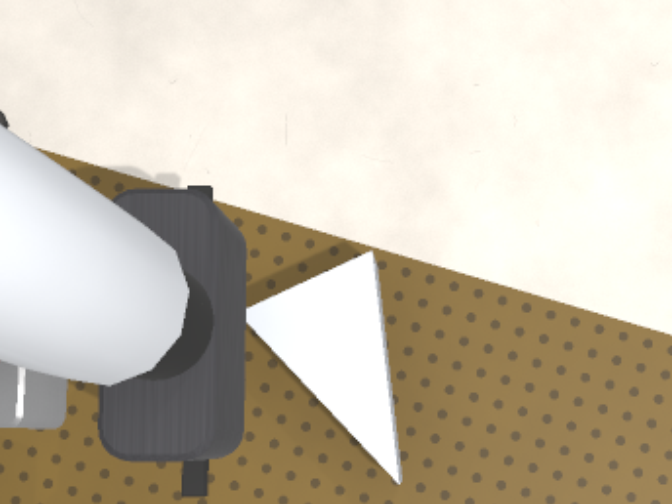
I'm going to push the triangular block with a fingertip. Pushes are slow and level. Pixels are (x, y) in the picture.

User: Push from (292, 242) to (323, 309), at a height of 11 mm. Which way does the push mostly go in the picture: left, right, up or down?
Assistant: down

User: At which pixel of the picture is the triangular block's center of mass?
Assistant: (340, 352)

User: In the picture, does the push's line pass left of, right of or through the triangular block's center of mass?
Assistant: Through it

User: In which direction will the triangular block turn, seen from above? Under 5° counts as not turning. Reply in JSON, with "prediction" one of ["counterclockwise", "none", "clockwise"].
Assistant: {"prediction": "none"}
